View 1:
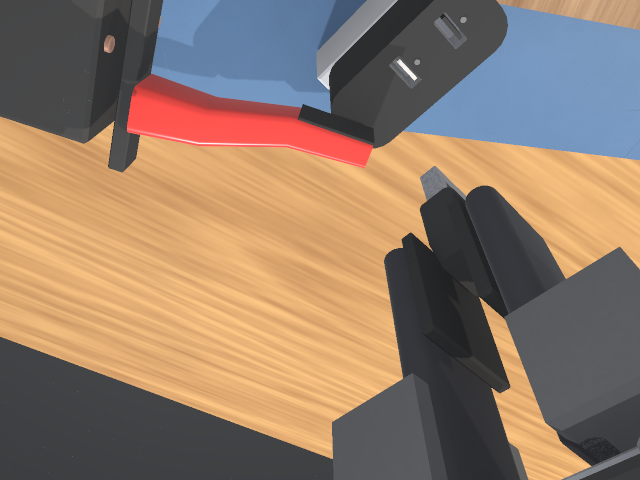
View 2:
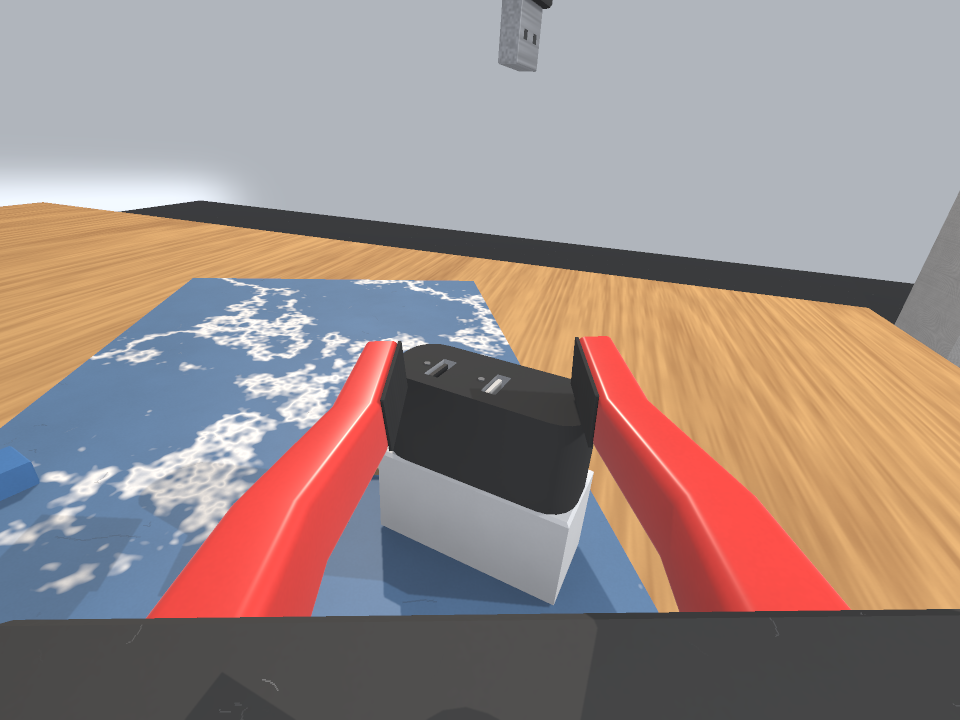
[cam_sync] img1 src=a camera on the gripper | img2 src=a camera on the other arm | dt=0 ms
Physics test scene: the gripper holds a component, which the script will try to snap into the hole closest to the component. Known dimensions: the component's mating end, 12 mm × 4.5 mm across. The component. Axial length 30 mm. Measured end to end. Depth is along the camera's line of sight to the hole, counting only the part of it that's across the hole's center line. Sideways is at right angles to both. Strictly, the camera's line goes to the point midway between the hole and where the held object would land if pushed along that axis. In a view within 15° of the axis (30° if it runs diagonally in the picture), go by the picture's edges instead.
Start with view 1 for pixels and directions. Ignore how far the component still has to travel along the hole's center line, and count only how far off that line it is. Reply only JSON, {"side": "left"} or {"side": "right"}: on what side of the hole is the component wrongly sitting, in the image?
{"side": "left"}
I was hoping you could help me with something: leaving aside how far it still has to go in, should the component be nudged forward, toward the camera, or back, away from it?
back
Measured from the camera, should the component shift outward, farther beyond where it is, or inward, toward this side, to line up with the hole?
Outward
